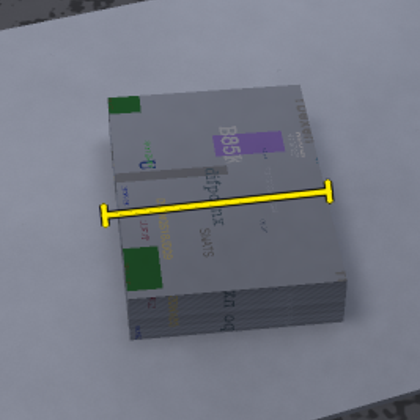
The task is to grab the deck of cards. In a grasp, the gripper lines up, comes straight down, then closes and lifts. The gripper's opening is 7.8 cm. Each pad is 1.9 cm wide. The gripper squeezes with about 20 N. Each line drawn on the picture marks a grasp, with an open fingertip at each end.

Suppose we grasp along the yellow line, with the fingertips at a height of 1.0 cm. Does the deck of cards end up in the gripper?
Yes
